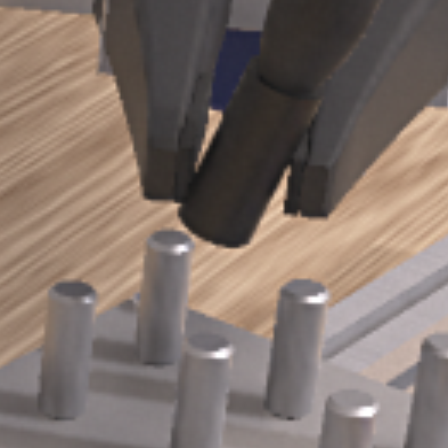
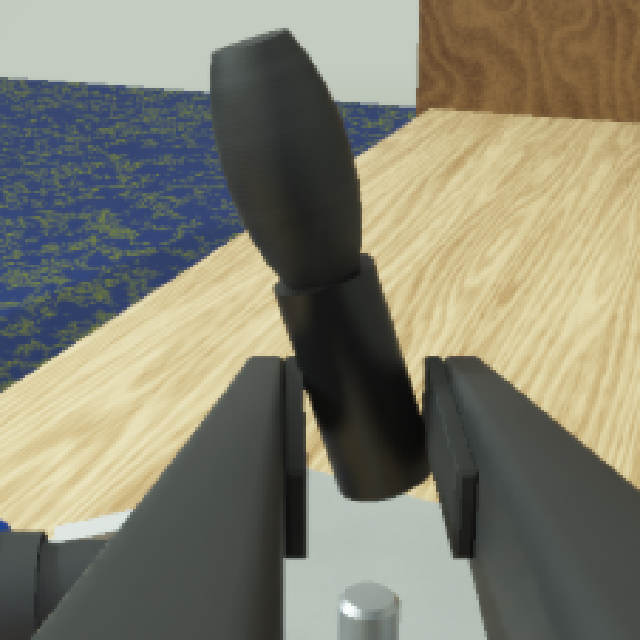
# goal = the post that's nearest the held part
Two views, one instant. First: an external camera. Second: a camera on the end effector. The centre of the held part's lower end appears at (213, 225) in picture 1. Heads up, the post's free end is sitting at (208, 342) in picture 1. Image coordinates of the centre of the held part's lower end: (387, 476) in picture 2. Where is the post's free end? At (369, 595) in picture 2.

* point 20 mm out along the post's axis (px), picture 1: (223, 223)
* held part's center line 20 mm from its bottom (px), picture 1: (269, 113)
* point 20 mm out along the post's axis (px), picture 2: (372, 450)
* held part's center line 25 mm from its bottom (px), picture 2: (326, 283)
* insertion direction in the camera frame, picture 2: [0.00, 0.96, 0.28]
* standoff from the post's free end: 18.1 mm
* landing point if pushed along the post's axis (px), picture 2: (383, 608)
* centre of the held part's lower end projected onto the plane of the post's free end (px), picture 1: (200, 332)

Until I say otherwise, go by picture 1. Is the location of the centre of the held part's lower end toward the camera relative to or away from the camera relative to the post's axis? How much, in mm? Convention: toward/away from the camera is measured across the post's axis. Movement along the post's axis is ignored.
2.9 mm away

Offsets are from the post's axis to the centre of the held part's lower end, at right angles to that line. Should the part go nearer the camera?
Yes

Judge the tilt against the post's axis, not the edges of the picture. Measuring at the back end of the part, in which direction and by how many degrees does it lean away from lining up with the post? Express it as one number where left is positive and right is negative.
-17°

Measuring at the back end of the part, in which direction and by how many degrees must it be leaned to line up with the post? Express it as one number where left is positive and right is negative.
+17°
